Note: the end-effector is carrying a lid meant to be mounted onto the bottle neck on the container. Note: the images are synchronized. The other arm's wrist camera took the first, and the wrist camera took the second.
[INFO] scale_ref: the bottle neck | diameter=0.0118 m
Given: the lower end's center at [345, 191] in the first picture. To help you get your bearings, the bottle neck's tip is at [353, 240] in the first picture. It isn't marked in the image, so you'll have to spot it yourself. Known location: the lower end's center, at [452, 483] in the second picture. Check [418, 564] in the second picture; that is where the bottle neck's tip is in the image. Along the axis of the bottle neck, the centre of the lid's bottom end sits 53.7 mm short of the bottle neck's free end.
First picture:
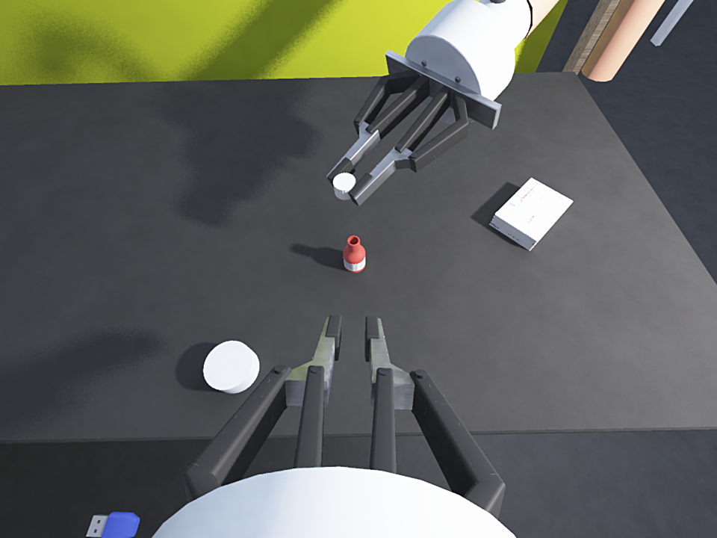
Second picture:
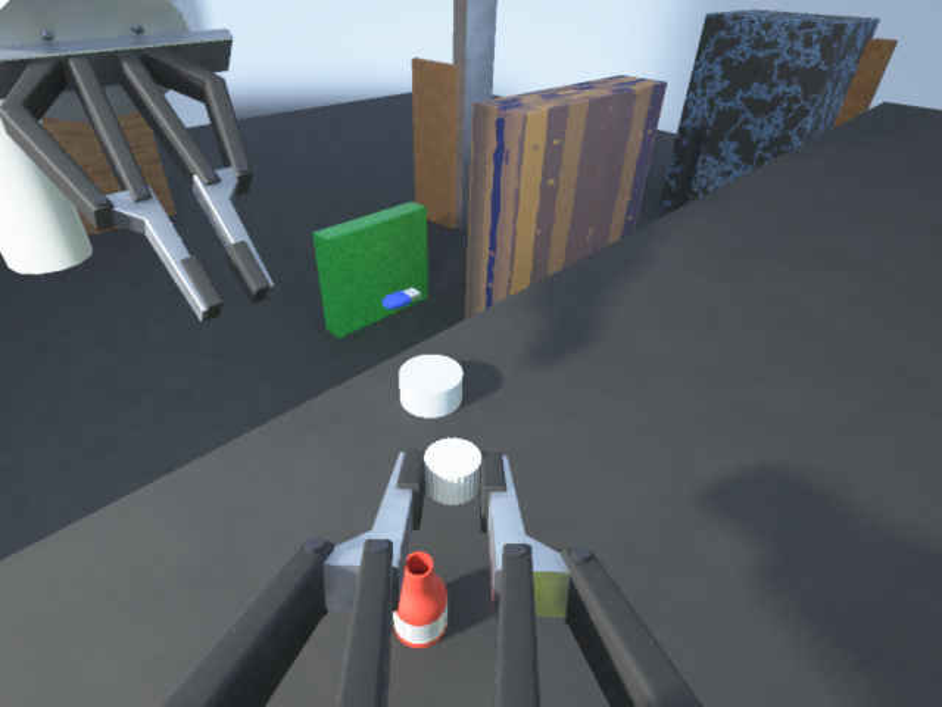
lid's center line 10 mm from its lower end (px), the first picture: [344, 183]
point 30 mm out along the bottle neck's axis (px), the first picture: [352, 221]
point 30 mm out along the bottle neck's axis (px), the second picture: [416, 516]
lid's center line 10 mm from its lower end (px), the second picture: [452, 461]
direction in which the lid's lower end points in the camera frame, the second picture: [-0.01, 0.83, 0.56]
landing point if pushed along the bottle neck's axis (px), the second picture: [450, 576]
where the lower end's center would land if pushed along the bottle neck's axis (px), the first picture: [348, 230]
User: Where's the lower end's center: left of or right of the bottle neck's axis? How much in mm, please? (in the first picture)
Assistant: 4.6 mm left
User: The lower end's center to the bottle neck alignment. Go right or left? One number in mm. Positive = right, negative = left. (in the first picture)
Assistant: 4.6
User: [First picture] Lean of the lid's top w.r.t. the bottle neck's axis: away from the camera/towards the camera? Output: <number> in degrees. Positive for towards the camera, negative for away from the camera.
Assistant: 3
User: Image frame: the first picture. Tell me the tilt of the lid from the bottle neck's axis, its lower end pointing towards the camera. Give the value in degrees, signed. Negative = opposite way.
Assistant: -3
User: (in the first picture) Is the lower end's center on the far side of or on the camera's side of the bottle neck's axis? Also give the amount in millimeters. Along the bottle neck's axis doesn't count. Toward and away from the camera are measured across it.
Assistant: 13.0 mm to the far side
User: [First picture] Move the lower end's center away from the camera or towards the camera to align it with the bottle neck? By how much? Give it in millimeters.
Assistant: 13.0 mm towards
